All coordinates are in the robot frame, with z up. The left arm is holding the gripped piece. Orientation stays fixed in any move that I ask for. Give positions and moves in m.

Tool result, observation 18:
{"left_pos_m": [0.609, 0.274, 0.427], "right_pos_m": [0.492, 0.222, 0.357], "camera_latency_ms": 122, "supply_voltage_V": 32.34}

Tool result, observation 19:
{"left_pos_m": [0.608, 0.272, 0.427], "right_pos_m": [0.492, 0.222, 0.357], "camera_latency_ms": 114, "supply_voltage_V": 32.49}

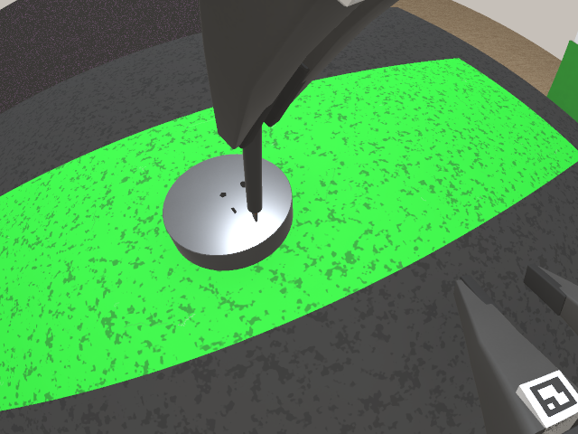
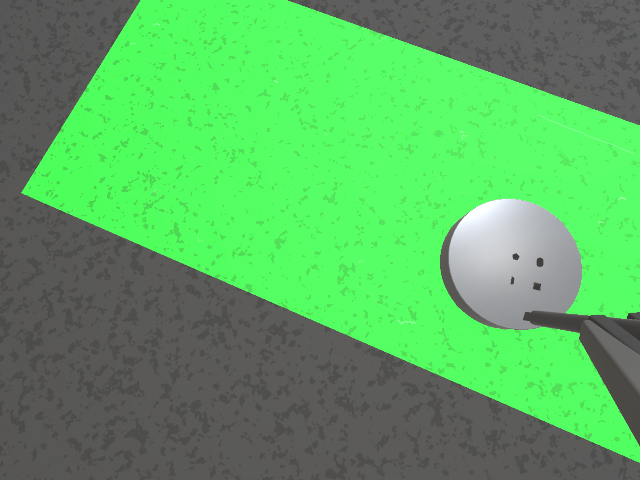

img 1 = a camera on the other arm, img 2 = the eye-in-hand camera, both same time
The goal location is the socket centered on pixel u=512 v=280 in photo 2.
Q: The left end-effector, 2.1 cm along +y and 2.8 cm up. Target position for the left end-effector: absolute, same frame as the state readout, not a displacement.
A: [0.608, 0.293, 0.455]
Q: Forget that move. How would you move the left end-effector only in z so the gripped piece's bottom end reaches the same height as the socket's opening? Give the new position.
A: [0.608, 0.272, 0.416]
